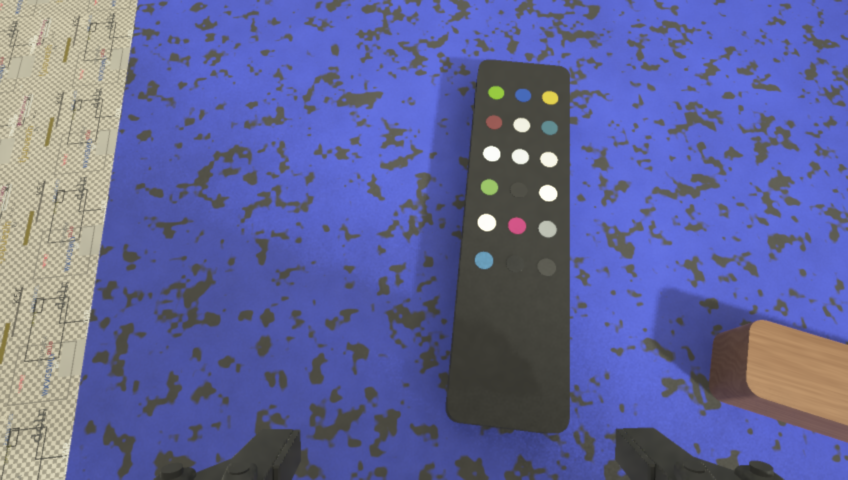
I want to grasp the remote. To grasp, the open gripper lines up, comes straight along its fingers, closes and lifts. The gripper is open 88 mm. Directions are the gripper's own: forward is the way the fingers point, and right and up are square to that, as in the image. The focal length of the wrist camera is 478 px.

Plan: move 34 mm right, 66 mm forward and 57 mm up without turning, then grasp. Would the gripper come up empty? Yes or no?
No

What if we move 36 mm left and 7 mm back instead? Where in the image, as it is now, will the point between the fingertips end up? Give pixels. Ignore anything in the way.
[325, 457]

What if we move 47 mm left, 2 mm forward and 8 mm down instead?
[294, 467]

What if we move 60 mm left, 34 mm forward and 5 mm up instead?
[279, 386]

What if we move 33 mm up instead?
[458, 327]

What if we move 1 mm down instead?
[458, 447]
